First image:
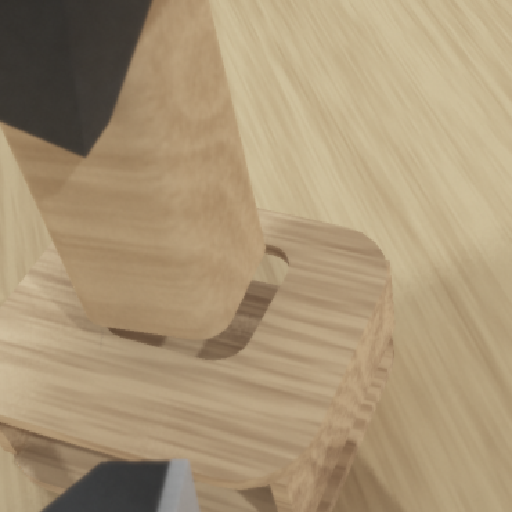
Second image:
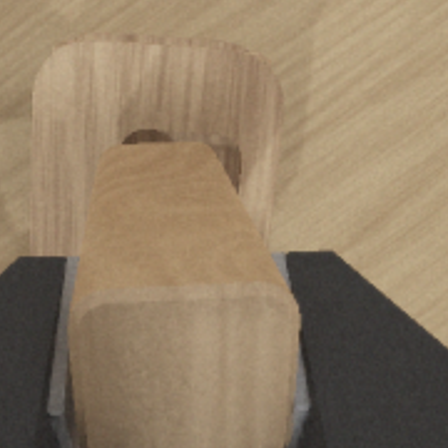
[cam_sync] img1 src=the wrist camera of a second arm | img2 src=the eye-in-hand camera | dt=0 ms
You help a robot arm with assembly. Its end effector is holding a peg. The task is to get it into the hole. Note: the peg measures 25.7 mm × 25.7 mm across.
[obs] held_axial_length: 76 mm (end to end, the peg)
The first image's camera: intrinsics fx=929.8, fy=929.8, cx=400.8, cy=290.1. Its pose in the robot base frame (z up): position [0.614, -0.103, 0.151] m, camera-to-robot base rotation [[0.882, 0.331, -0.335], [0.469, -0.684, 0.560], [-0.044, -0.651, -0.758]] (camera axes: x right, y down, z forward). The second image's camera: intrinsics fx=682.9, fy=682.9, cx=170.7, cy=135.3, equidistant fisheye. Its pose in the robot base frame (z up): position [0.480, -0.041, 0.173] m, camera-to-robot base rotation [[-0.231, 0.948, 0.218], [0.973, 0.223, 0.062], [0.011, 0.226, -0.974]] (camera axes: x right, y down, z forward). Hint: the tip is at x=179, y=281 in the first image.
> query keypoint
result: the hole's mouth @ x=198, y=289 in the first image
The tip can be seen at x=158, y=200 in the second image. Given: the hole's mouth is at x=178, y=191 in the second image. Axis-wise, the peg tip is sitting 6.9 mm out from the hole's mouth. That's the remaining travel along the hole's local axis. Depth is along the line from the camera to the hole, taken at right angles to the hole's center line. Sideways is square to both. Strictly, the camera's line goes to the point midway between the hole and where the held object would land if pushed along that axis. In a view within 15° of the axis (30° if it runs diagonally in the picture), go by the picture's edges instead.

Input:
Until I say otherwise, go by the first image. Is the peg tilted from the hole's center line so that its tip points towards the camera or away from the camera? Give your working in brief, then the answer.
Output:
If it were straight, the peg would be seen about 44° from end-on
It's seen about 47° from end-on
Its rear end leans 47 - 44 = 3° away from the camera, so its tip points towards the camera
So: Towards

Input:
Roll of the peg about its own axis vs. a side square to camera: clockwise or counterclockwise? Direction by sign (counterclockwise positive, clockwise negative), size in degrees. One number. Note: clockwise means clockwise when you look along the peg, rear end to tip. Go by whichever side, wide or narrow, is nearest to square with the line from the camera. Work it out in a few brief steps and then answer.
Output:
Across its tip, its midline runs from x=117, y=273 to x=243, y=290
Square to the camera, that would run from x=111, y=302 to x=245, y=260
So it's rolled about 36° clockwise
So: -36

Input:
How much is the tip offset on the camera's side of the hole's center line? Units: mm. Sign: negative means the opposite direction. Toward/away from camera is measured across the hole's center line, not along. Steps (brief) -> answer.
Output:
The first image: tip at x=179, y=281, hole at x=198, y=289
The second image: tip at x=158, y=200, hole at x=178, y=191
Let g be the gap along the axis, d the offset away from the first image's camera, and s the offset to the right in the first image
s ≈ -2.7 mm
In the first image it looks 2.3 mm out along the axis: 0.68 g + 0.73 d + 0.01 s = 2.3
In the second image it looks -4.3 mm across the axis (right is positive): 0.84 d + 0.54 s = -4.3
Solving: g = 7.1 mm, d = -3.4 mm
So: 3.4

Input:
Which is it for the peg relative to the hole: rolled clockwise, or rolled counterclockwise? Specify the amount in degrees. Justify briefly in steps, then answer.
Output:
Across its tip, its midline runs from x=117, y=273 to x=243, y=290
Matched to the hole, that would run from x=120, y=268 to x=240, y=294
So it's rolled about 5° counterclockwise
So: Counterclockwise, 5°

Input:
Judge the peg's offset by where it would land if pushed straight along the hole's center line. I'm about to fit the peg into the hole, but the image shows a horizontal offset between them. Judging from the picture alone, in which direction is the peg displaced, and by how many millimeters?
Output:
Left, 2.7 mm.

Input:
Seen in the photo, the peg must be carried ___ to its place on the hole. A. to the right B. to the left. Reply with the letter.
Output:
A
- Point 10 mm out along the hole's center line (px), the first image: x=186, y=251
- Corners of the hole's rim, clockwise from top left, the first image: x=167, y=221, x=299, y=251, x=235, y=367, x=91, y=329
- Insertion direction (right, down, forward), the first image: [0.04, 0.65, 0.76]
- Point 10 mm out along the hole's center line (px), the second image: x=179, y=205
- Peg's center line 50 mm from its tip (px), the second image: x=172, y=297
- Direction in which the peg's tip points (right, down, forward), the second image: [-0.06, -0.20, 0.98]
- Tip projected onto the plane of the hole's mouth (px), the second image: x=159, y=190
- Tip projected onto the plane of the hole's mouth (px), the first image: x=188, y=307

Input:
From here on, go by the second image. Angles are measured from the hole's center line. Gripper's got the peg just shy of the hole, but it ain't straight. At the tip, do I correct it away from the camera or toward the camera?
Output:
Toward

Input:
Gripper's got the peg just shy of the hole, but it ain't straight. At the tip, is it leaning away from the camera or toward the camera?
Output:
Away

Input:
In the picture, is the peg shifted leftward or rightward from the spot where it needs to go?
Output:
It's shifted leftward.

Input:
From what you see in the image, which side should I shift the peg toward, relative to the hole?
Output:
The right
